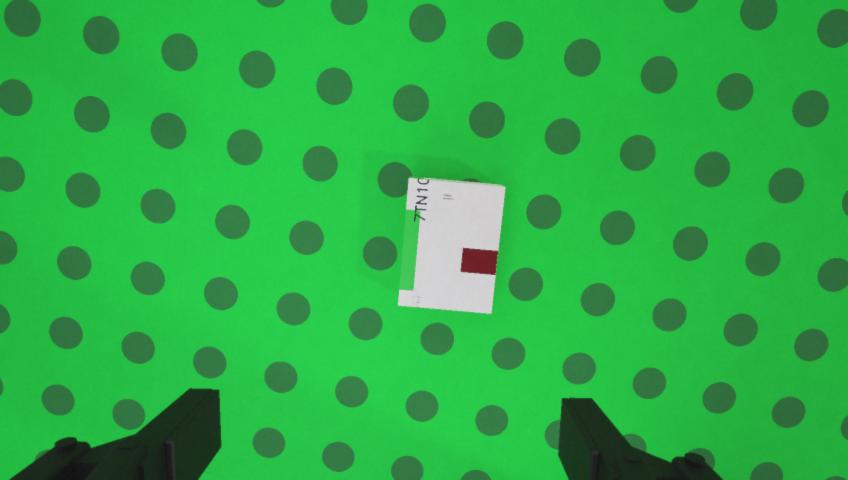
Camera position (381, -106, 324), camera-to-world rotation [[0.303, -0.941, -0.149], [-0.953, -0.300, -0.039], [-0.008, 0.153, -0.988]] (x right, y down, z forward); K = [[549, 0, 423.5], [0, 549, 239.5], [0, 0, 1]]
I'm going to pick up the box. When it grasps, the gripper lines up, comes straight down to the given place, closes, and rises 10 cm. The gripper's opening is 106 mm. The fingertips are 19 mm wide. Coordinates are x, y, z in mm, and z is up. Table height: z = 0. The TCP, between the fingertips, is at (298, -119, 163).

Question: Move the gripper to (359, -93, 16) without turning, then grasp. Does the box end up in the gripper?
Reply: No.
